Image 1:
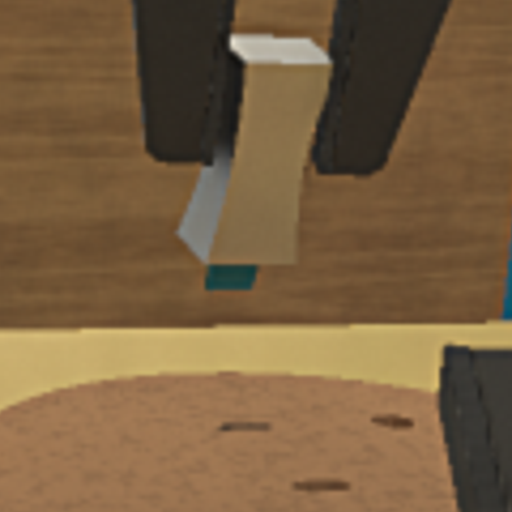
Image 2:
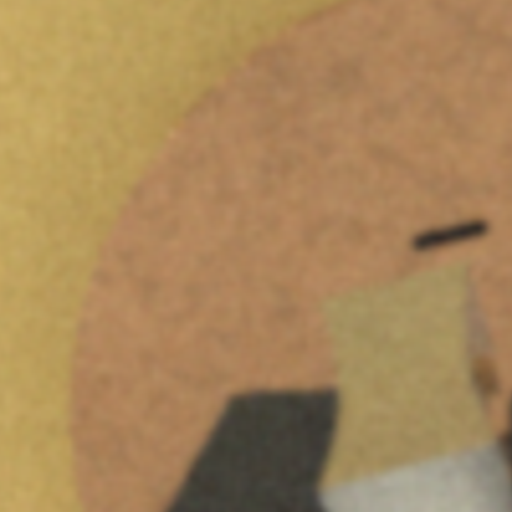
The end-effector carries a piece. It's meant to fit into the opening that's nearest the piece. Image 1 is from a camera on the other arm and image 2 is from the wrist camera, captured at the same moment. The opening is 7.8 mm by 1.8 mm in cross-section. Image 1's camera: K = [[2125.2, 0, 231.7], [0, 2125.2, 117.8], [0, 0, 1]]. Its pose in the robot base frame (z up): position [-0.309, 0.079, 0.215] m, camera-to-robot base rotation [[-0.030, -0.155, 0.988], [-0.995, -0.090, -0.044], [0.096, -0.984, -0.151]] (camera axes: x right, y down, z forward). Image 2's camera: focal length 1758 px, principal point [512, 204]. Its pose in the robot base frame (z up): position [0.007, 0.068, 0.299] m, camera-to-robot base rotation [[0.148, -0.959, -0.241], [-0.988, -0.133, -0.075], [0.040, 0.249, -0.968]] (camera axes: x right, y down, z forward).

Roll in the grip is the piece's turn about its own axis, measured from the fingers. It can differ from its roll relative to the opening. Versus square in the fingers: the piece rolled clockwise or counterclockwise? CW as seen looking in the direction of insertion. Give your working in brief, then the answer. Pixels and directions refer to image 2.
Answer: Across its tip, its midline runs from [366, 304] to [443, 283]
Square in the fingers, that would run from [365, 294] to [445, 293]
So it's rolled about 17° counterclockwise
Answer: counterclockwise
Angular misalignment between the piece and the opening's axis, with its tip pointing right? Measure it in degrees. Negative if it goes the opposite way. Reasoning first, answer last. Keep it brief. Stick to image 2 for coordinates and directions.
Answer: Tip at [405, 294]
30 mm back along its center line: [423, 492]
If it were straight, that would be at [397, 419]
The difference has a component of 27.5 px right
At about 13.88 px/mm, that's 27.5 / 13.88 = 2.0 mm
Its tail end leans asin(2.0 / 30) = 4° that way, so its tip points left
Answer: -4
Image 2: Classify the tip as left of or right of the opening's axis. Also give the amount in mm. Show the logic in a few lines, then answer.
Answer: Tip at [405, 294], opening at [450, 234]
Gap along the axis ≈ 18.6 mm
Pushed straight in, it lands at [408, 237]
Its miss has a component of 41.6 px left
Scale that way ≈ 10.19 px/mm
Offset = 41.6 / 10.19 = 4.1 mm
Answer: 4.1 mm left
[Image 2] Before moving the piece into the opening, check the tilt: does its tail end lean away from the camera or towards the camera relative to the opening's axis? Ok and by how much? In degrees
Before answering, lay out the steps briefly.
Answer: If it were straight, the piece would be seen about 17° from end-on
It's seen about 29° from end-on
Its tail end leans 29 - 17 = 12° away from the camera, so its tip points towards the camera
Answer: 12° away
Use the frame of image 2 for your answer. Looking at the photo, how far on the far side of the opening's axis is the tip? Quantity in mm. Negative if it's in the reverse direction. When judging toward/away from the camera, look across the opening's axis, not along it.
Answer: 0.4
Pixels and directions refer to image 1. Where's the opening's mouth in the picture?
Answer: [245, 427]
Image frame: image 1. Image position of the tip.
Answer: [228, 289]
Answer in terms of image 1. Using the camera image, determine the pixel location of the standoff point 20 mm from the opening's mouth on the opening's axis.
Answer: [259, 279]
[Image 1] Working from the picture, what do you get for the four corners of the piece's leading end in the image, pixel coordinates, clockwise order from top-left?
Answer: [202, 287], [250, 286], [254, 290], [205, 291]
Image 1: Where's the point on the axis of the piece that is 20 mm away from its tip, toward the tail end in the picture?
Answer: [257, 147]
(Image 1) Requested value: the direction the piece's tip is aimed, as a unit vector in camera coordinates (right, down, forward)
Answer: [-0.19, 0.93, 0.33]
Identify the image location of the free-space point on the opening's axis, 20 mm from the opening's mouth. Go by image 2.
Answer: [451, 295]
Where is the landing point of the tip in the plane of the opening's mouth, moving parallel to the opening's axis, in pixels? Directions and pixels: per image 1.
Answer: [214, 426]
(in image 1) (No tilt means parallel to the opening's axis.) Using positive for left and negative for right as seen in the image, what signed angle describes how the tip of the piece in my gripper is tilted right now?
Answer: 6°
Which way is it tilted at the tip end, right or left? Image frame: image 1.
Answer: left
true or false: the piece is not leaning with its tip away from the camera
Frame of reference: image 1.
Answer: false
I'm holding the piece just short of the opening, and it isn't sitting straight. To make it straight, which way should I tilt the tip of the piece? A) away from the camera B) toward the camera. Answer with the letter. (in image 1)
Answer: B
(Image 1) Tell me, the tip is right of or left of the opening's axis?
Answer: left
